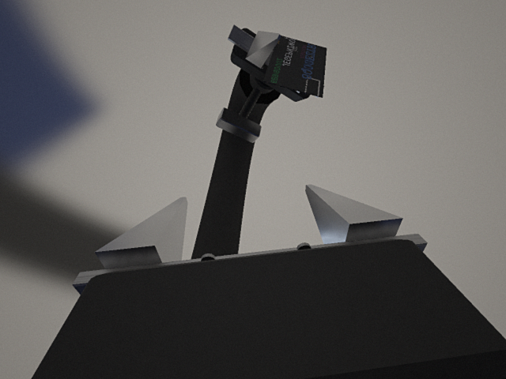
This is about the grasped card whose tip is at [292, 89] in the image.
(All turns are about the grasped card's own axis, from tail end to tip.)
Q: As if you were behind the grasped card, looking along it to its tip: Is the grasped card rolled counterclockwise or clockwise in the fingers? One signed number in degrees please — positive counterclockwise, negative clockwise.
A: -18

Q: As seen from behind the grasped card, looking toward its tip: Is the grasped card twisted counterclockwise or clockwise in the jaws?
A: clockwise

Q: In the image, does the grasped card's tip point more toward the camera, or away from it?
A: toward

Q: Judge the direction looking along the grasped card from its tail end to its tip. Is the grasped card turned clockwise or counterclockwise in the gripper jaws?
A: clockwise

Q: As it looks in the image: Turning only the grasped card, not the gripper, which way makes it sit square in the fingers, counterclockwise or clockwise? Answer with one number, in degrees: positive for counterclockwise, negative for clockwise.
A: -18
